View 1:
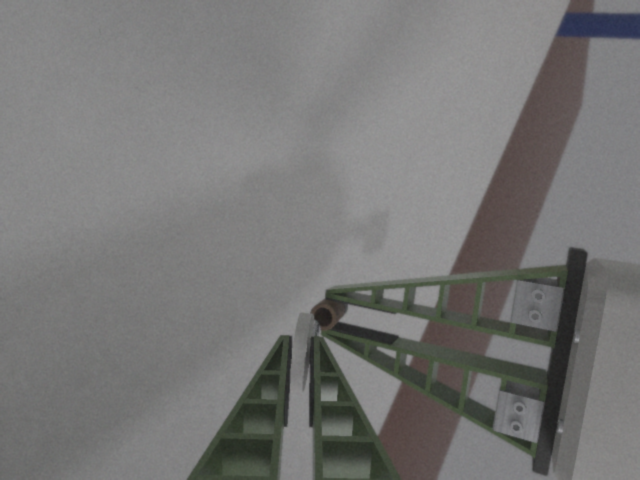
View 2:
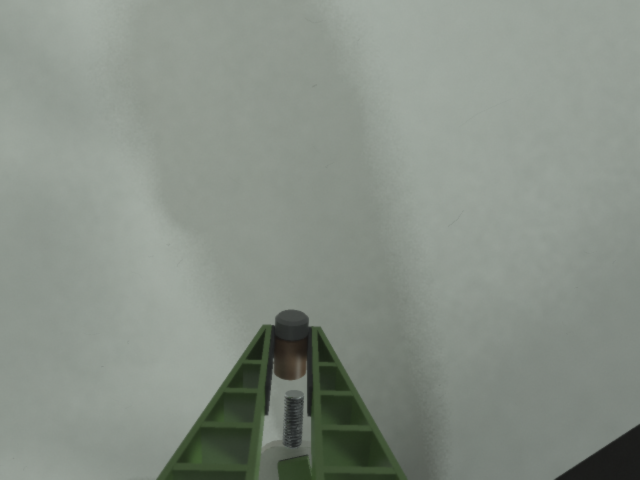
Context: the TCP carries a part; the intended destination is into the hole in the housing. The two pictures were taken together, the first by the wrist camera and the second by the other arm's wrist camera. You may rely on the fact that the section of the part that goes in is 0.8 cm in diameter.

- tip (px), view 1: x=311, y=327
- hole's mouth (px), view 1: x=322, y=317
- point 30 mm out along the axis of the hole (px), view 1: x=301, y=335
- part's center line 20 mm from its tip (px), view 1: x=305, y=342
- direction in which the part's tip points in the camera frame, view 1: [0.10, -0.12, 0.99]
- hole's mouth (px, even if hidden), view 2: x=289, y=371
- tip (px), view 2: x=294, y=393
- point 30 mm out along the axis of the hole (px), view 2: x=286, y=436
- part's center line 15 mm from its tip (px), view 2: x=292, y=429
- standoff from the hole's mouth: 10.8 mm
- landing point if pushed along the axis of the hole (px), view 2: x=295, y=369
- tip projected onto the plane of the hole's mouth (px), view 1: x=319, y=321
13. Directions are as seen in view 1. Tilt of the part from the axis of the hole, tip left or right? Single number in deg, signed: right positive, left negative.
-11.3
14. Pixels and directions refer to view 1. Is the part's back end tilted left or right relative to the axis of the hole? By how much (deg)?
11.3° right
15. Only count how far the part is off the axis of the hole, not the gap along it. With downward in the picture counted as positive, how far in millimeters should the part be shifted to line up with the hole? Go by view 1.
-2.1 mm
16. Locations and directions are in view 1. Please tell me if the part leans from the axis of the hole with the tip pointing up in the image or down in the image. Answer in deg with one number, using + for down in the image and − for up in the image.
-1.1
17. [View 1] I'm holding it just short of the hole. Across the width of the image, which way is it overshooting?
To the left.
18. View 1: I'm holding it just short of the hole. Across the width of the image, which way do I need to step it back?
To the right.
